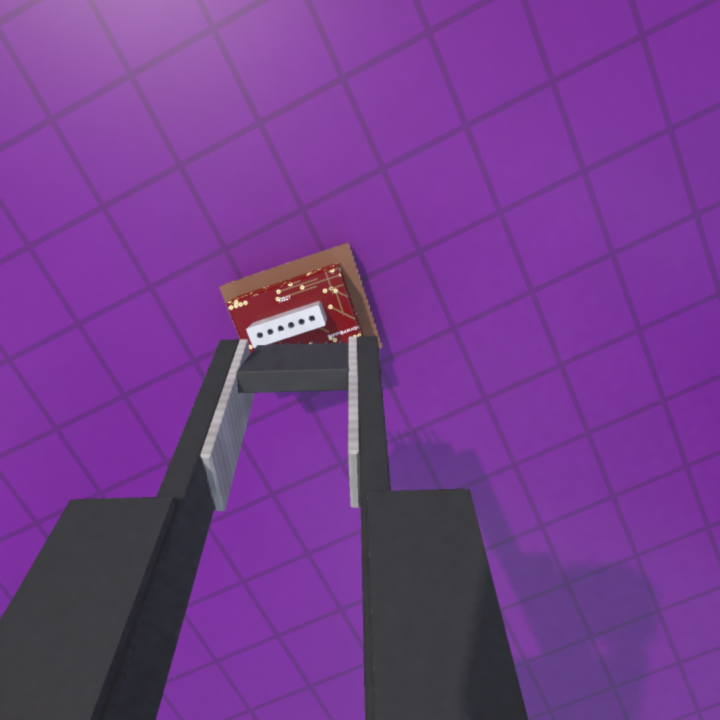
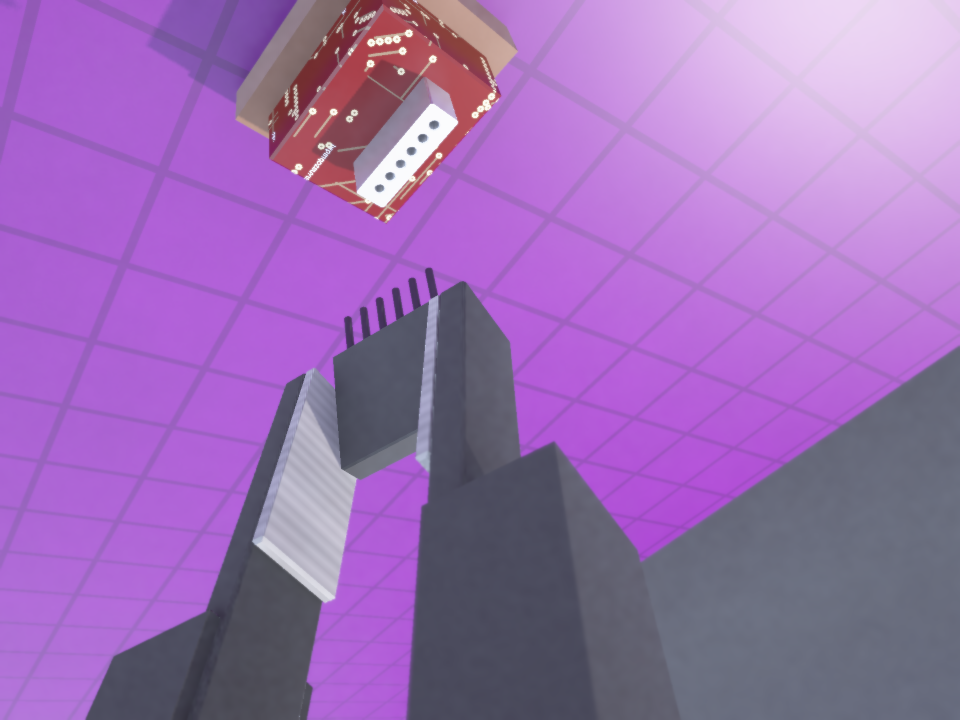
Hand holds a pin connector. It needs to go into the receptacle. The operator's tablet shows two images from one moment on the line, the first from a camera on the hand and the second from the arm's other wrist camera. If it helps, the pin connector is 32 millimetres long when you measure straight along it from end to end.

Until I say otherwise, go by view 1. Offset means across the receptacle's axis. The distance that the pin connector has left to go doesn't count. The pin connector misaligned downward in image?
No
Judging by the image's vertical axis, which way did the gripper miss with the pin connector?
Up
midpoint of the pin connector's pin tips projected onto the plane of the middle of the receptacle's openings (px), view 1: (316,321)
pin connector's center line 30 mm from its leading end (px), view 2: (408,434)
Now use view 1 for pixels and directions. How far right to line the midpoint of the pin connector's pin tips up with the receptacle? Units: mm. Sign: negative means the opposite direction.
-9.6
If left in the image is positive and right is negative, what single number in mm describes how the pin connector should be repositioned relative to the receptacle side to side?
+9.6 mm
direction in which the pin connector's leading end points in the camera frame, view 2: [-0.19, -0.75, 0.64]
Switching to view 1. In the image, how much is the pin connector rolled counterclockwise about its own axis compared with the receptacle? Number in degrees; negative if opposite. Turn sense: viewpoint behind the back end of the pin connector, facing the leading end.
-17
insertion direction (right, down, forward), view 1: [-0.01, -0.26, 0.97]
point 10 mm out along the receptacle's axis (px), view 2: (412,188)
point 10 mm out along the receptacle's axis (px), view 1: (281,333)
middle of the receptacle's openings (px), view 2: (406,158)
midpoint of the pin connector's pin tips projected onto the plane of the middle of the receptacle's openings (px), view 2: (371,189)
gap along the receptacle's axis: 31.0 mm
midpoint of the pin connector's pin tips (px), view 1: (307,344)
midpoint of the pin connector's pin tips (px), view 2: (387,295)
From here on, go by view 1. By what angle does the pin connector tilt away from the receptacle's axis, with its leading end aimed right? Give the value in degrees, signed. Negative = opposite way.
0
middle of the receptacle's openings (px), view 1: (285,327)
